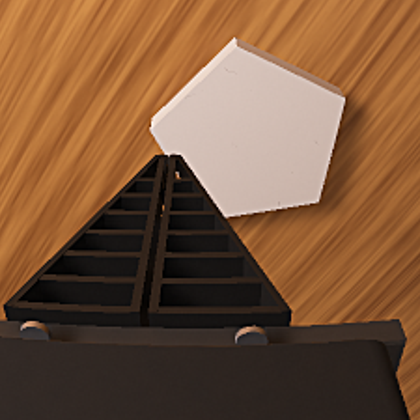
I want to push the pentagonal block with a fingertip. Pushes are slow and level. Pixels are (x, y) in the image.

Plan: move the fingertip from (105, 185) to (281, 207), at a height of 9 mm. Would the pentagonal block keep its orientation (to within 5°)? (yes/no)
no
